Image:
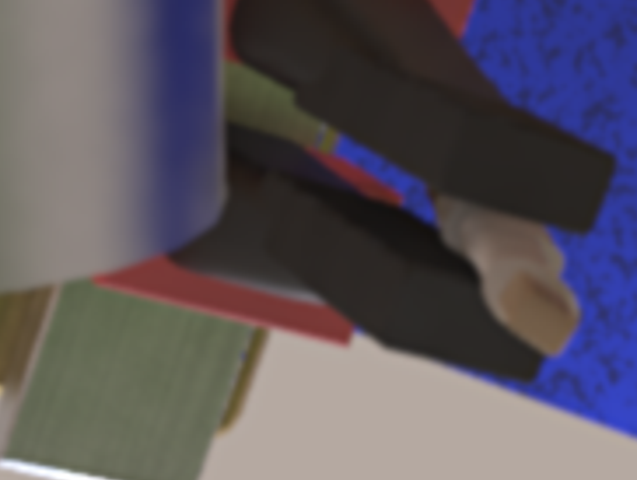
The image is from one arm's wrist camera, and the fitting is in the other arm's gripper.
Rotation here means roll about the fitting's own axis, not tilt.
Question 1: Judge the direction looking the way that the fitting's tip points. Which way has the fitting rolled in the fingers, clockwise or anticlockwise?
anticlockwise
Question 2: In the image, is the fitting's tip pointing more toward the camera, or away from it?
toward
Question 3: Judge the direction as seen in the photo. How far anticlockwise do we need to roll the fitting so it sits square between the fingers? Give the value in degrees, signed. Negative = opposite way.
14.0
